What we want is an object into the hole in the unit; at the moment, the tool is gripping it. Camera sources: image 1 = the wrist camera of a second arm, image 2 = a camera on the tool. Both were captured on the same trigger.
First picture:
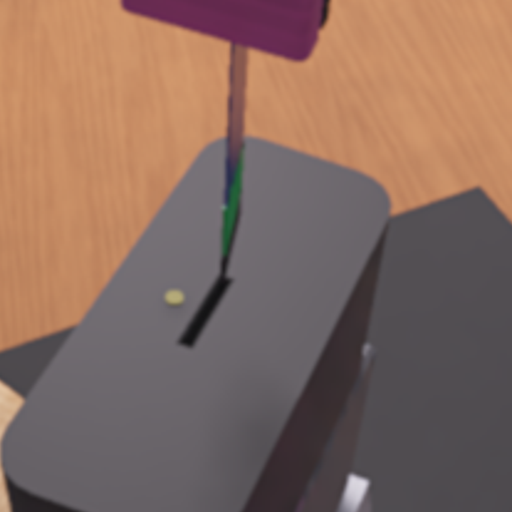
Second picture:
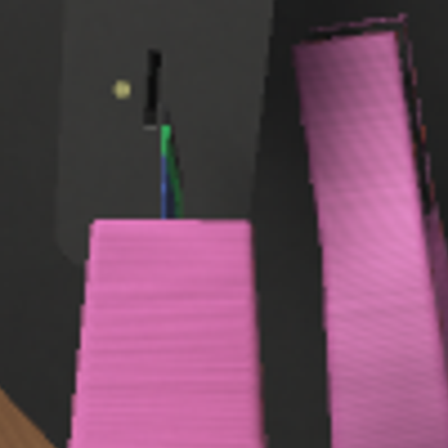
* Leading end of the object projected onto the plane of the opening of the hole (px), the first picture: (227, 318)
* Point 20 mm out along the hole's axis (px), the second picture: (149, 187)
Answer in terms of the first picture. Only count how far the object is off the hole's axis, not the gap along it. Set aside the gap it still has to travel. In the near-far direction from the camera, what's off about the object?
It's too near the camera.
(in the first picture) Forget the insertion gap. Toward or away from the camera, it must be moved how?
Away from the camera
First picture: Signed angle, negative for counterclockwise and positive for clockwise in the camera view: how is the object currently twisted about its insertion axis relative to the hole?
-13.3°
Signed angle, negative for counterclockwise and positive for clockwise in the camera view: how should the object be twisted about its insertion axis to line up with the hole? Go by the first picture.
13.3°
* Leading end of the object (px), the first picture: (230, 249)
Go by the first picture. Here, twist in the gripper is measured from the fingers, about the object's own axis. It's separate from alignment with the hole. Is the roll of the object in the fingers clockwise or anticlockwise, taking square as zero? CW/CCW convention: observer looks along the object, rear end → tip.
Anticlockwise
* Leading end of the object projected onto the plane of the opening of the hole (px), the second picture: (173, 92)
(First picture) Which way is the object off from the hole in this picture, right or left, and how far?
Right, 2 mm
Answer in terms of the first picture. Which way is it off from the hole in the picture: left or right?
Right
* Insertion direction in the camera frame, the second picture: [-0.02, -0.46, 0.89]
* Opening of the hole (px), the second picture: (153, 90)
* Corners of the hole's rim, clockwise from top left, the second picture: (150, 52), (162, 53), (156, 127), (145, 127)
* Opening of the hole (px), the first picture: (206, 310)
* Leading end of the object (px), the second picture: (172, 140)
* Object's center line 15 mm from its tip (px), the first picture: (236, 132)
